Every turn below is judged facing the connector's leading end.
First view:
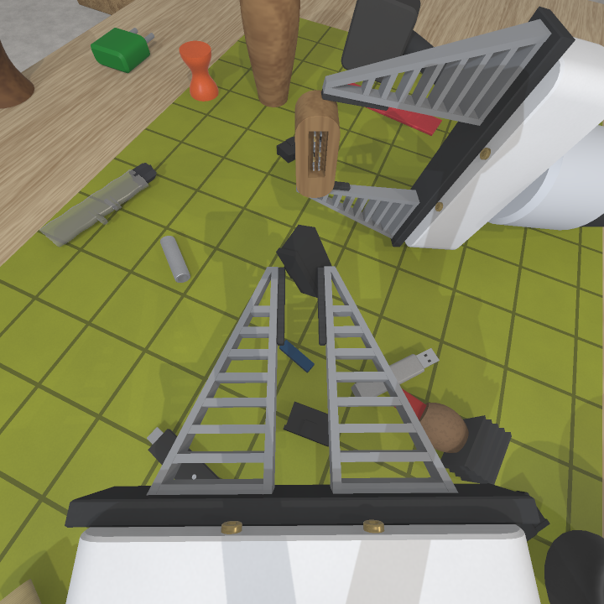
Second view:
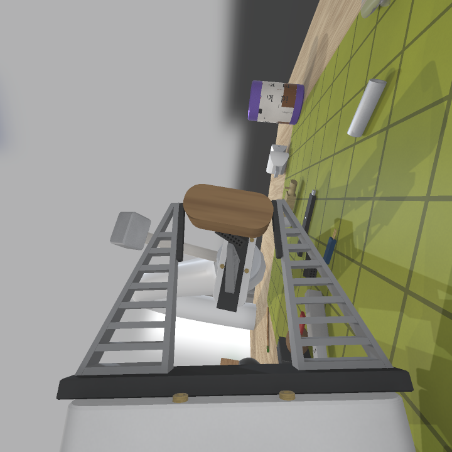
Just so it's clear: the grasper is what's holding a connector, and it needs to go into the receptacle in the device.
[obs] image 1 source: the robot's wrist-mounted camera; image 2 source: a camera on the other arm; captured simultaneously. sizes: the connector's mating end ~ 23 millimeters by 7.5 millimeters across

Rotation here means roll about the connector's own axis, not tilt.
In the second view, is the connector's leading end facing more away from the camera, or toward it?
Toward

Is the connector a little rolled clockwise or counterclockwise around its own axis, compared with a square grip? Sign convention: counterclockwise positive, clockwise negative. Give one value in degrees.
-24

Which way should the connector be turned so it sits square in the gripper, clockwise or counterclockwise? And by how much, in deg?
Counterclockwise, 24 deg
